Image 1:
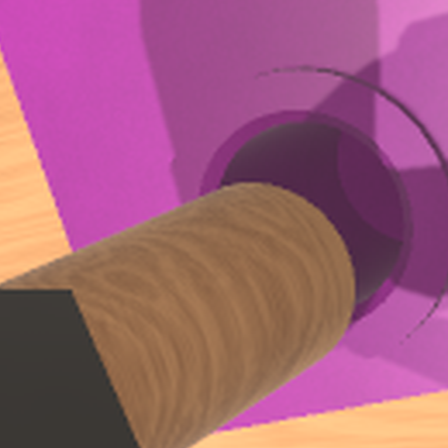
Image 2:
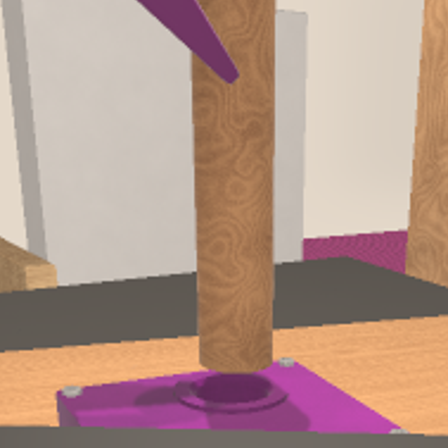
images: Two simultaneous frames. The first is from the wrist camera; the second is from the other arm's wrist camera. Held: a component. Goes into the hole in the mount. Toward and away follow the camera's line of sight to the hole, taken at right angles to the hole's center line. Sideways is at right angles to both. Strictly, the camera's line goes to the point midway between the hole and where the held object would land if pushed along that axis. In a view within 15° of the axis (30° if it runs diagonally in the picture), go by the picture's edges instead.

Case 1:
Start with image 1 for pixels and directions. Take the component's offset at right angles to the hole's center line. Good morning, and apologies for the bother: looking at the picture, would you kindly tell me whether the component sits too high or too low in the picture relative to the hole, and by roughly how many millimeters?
Too low, by 4.6 mm
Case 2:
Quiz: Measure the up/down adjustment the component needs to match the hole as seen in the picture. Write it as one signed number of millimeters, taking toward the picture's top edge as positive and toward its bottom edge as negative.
+4.6 mm
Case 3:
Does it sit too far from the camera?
Yes.
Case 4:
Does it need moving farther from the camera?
No.
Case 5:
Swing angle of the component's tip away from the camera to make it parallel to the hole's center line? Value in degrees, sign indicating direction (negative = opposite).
0
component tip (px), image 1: (258, 280)
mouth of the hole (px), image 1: (299, 222)
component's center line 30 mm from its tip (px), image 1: (150, 338)
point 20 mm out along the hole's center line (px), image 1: (234, 255)
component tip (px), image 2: (236, 361)
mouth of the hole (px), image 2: (231, 388)
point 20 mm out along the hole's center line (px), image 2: (230, 338)
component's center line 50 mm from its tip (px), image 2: (234, 230)
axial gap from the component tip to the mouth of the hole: 8.6 mm
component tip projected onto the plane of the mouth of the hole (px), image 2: (236, 382)
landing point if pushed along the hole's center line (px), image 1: (284, 265)
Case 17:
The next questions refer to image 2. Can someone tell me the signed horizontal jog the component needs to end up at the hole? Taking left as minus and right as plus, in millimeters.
-1.9 mm
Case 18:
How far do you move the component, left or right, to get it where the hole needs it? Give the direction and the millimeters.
1.9 mm left
